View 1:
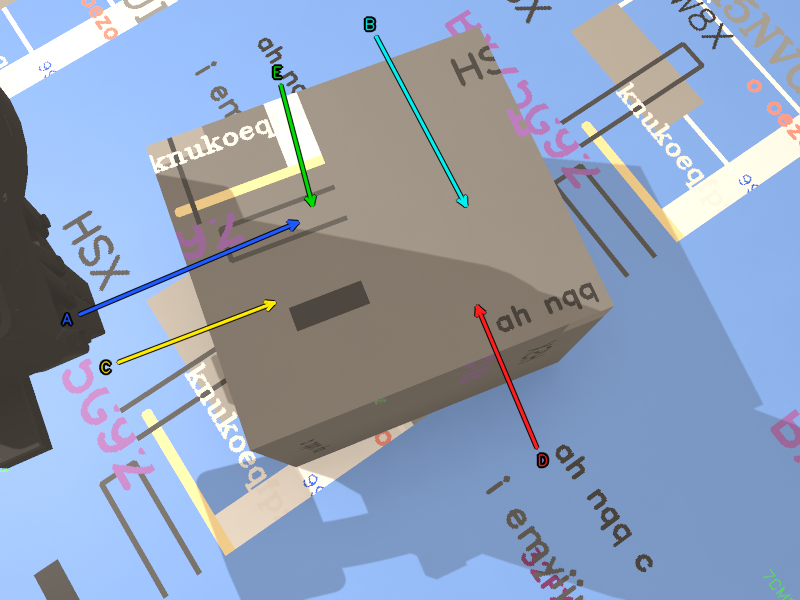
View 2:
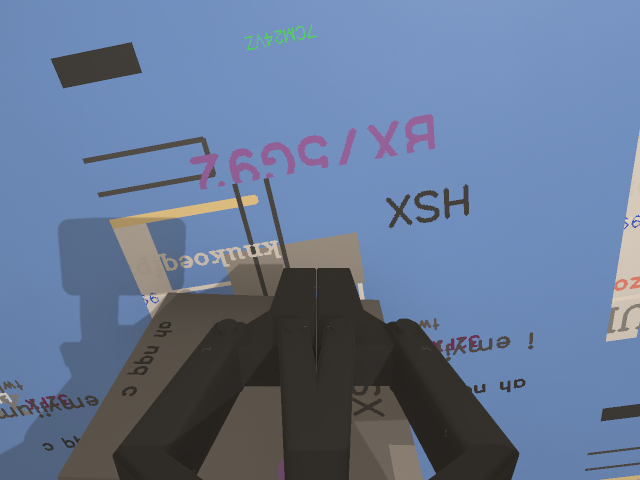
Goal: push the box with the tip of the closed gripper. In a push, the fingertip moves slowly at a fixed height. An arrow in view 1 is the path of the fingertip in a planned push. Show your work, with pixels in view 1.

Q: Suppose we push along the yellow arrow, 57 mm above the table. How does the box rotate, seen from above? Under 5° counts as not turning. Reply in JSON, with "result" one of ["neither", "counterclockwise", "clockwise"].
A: Center of mass: (378, 268)
Path: (118, 362) to (274, 302)
Looking along the push, its line passes 2 mm right of the center of mass.
That leaves almost no lever to turn it.
Answer: {"result": "neither"}
